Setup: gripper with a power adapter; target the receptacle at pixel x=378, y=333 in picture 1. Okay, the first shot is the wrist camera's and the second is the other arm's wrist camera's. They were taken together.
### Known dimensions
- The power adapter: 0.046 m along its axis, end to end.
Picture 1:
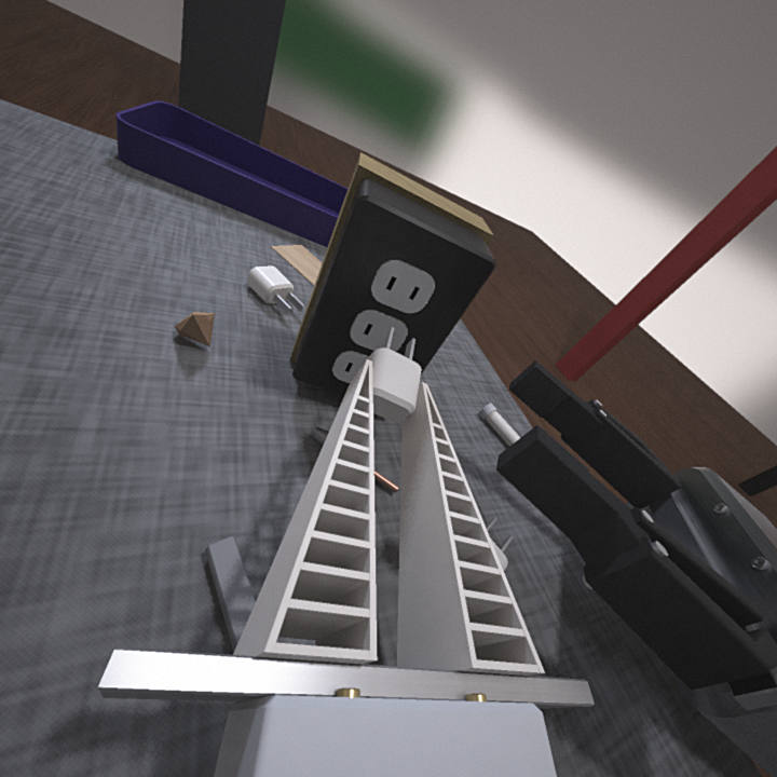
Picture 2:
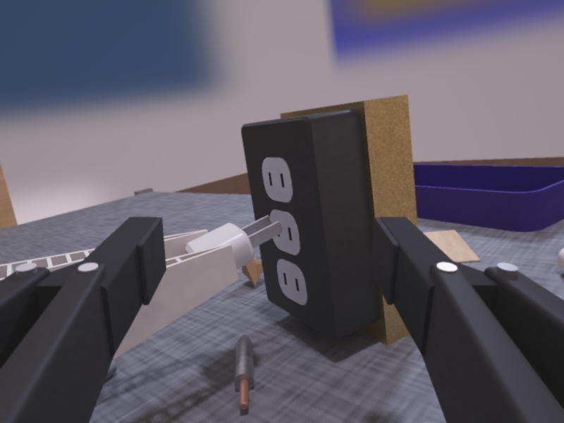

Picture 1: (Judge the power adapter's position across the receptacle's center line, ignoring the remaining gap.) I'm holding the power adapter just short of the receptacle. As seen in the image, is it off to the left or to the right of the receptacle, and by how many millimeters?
To the right, 11.6 mm
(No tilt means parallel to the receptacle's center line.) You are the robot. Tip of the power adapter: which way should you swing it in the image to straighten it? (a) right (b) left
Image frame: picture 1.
b
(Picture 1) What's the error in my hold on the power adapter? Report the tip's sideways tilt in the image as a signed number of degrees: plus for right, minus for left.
11.6°
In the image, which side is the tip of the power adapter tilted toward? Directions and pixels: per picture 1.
Right
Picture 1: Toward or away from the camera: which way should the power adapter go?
Away from the camera
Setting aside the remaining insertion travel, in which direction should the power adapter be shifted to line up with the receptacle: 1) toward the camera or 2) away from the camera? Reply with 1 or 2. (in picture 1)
2
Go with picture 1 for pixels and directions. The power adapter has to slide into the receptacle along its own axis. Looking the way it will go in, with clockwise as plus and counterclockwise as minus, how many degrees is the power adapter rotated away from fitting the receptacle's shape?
+4.1°
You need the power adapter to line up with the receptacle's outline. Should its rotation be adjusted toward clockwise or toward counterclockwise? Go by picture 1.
It should be adjusted toward counterclockwise.
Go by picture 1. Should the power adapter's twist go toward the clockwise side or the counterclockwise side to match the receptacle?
counterclockwise
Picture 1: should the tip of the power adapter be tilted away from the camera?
yes
